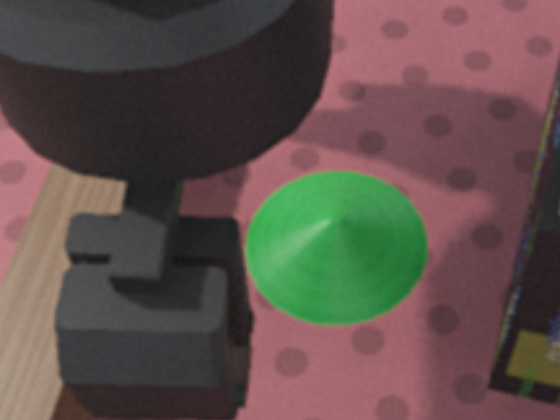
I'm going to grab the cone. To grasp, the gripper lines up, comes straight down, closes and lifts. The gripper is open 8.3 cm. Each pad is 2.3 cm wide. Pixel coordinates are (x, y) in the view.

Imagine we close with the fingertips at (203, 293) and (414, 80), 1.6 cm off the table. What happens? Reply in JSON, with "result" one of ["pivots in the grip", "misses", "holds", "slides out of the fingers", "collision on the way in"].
{"result": "misses"}
